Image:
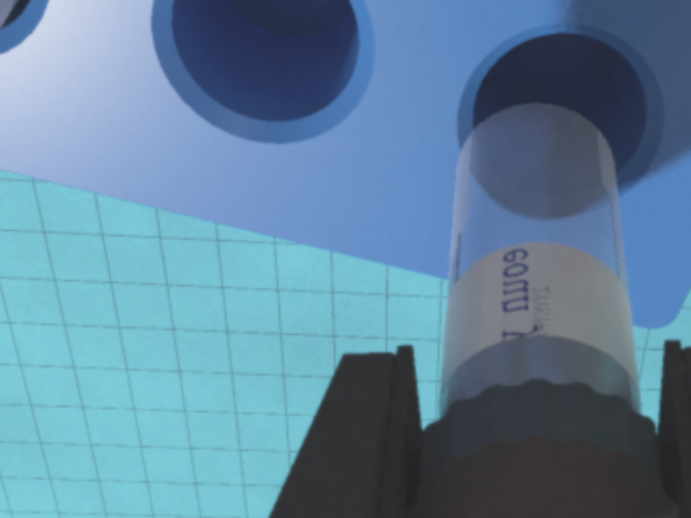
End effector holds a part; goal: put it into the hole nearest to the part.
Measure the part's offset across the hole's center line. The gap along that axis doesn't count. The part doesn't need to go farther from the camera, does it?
No, it doesn't.
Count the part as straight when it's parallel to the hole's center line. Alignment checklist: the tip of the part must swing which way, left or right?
left
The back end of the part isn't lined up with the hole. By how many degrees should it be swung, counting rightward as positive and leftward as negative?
+2°
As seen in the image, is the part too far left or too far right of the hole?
Too far left
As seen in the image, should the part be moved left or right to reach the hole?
Right
